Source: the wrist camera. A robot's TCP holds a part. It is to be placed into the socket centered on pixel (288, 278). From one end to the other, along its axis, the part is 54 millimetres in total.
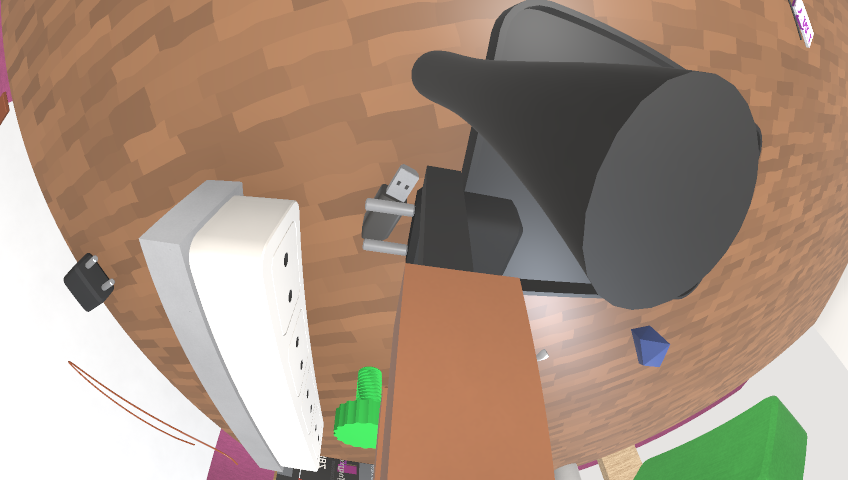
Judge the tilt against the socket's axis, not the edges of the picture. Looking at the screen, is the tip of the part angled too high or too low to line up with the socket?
Too high
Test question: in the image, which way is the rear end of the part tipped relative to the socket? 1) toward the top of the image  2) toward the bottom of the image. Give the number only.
2
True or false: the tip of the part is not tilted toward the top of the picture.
False
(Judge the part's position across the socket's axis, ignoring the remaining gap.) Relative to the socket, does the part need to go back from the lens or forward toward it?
Back from the lens, 12.6 mm.
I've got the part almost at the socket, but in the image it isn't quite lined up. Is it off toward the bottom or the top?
top
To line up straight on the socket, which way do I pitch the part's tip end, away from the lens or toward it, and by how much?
Toward the lens, 2°
